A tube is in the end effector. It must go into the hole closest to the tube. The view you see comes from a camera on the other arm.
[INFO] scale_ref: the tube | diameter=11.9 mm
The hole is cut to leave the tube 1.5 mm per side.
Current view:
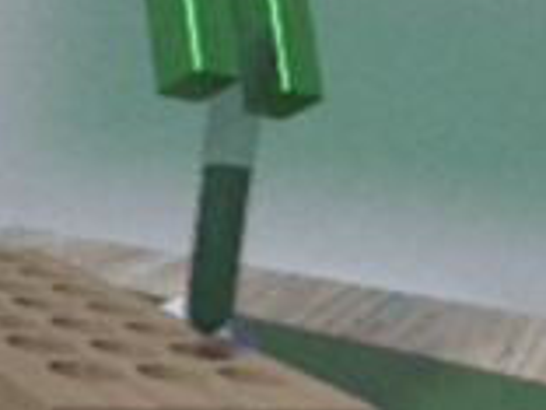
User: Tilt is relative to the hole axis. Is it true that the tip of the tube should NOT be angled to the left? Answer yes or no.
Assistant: no

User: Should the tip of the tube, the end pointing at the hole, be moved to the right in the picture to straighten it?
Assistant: No

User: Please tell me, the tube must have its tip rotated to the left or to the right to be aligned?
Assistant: To the left.
